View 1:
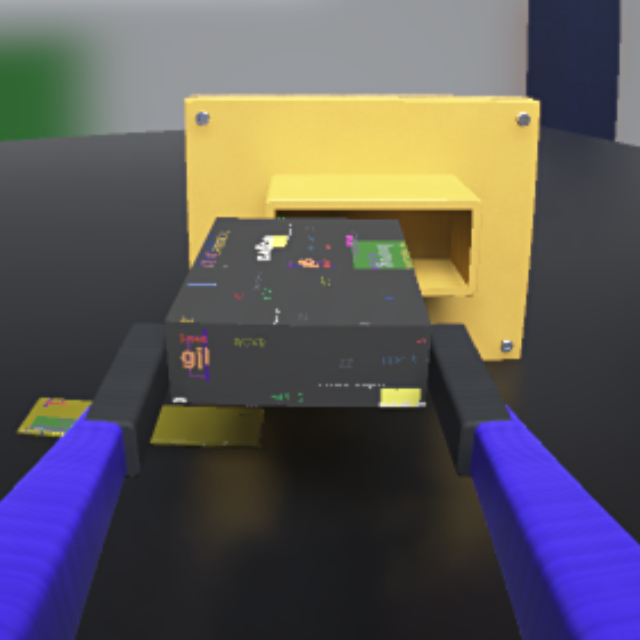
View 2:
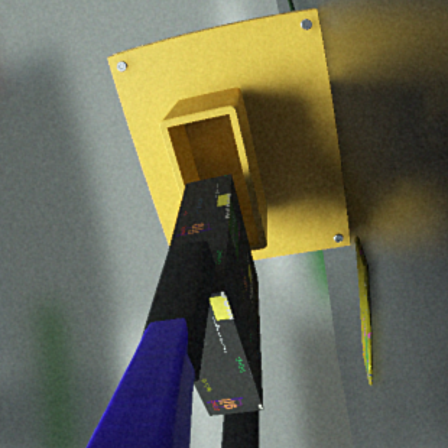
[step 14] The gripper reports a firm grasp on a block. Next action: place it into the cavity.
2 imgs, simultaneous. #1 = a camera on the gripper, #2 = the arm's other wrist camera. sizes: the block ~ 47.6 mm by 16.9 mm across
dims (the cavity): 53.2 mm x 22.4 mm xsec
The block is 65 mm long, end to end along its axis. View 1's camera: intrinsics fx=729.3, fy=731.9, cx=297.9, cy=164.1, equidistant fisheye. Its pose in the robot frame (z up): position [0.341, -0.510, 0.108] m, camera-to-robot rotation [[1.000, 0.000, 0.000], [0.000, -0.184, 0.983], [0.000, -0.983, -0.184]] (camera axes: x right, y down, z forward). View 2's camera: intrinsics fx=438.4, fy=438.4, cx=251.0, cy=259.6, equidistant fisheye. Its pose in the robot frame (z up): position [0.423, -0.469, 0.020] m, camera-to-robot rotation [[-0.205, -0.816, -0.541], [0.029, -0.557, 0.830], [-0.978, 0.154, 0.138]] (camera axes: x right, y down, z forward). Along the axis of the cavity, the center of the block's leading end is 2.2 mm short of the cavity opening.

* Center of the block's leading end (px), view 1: (306, 249)
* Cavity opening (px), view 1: (374, 250)
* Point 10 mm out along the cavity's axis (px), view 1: (378, 261)
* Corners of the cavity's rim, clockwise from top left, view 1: (274, 209), (473, 208), (468, 287), (275, 289)
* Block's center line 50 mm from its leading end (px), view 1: (300, 331)
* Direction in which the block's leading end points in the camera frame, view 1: [0.04, -0.22, 0.97]
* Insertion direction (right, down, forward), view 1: [0.00, -0.18, 0.98]
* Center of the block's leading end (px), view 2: (224, 233)
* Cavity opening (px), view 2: (215, 188)
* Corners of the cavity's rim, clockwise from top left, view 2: (166, 127), (229, 113), (260, 244), (205, 253)
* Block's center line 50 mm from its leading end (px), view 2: (218, 325)
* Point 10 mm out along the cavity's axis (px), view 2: (212, 200)
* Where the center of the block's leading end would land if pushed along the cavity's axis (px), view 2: (224, 231)
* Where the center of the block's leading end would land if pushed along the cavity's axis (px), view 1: (306, 246)

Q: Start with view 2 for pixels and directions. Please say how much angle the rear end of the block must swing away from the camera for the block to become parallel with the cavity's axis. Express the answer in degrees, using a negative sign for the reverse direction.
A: -1

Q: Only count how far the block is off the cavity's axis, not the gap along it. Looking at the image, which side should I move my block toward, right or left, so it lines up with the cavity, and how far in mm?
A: Left, 6.4 mm

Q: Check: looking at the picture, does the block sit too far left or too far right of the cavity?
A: Too far right

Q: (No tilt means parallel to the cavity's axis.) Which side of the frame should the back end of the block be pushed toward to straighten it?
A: Left

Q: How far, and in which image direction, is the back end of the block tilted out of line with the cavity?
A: 3° to the right

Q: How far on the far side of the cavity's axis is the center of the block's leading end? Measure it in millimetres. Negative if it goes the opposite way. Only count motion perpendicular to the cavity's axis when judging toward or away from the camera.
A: +17.0

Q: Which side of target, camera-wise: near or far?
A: Far.

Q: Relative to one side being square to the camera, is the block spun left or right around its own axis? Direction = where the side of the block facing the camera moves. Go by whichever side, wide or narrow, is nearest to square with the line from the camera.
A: Left

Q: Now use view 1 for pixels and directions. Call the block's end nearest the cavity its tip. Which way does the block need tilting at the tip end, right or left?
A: Left
